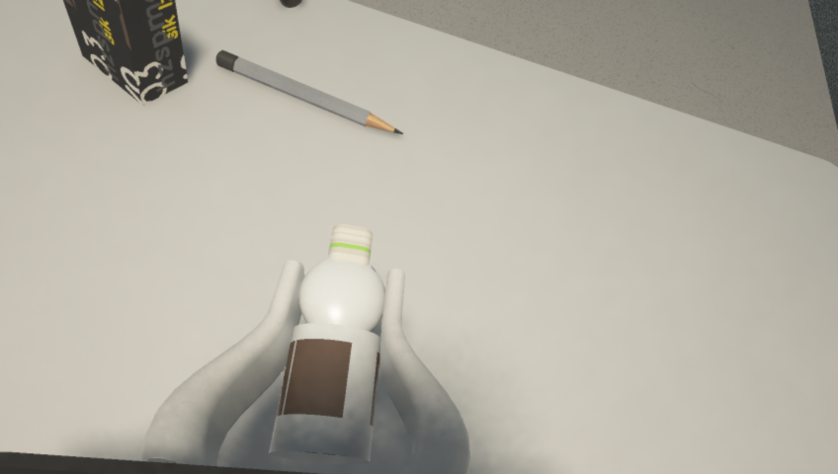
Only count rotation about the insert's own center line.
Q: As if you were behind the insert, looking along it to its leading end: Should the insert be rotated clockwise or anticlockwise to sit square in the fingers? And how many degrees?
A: 9° anticlockwise
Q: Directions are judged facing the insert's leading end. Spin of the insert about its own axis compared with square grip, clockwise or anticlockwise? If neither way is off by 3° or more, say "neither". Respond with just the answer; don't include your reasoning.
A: anticlockwise
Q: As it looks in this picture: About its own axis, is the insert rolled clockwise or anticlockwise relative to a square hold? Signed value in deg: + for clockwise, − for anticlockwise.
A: +9
